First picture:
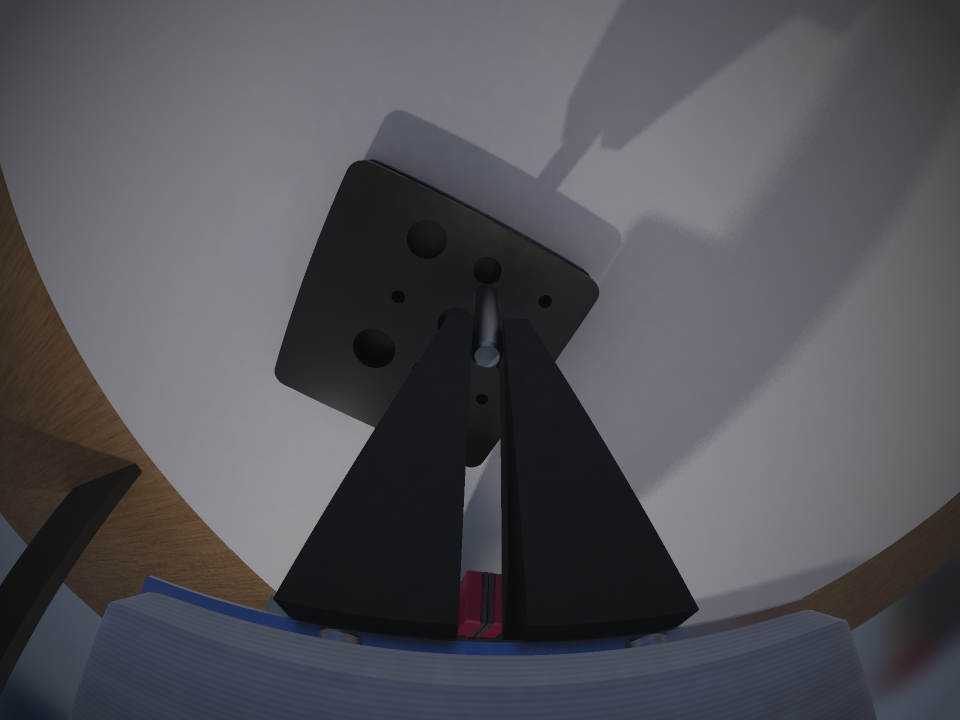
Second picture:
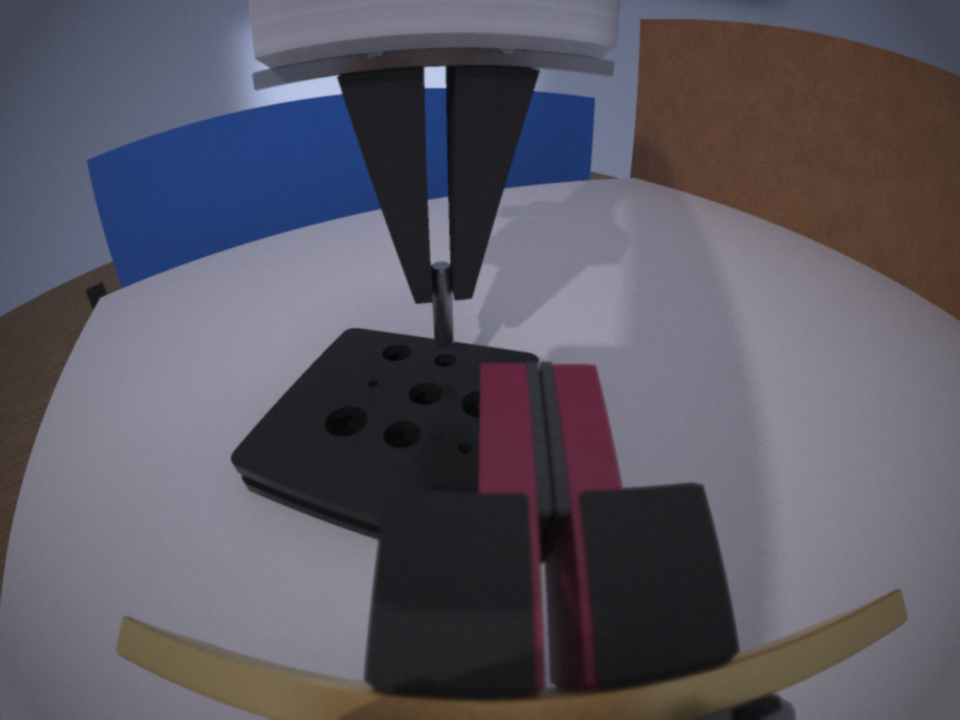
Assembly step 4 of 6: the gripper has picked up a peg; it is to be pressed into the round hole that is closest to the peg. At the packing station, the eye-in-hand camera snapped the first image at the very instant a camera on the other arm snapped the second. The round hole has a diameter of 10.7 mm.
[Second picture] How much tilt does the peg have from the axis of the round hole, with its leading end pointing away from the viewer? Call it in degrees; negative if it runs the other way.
6.4
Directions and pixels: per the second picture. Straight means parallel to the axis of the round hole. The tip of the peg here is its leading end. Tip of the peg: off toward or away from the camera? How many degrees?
Away, 6.4°
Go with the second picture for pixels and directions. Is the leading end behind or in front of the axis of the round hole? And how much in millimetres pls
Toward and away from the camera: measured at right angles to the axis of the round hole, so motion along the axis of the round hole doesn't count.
In front, 5.1 mm
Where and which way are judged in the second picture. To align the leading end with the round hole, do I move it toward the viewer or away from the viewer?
Away
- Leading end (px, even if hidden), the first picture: [486, 294]
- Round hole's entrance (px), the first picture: [487, 270]
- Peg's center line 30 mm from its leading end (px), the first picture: [486, 338]
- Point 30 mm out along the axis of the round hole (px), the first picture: [488, 296]
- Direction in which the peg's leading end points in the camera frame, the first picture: [0.01, -0.56, 0.83]
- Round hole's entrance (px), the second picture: [445, 360]
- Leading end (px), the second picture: [444, 343]
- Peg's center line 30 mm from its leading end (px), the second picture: [441, 285]
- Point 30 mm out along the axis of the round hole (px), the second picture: [441, 303]
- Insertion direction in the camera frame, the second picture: [0.00, 0.82, 0.58]
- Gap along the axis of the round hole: 12.8 mm
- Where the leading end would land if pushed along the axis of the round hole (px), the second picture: [445, 366]
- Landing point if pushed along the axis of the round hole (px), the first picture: [486, 283]
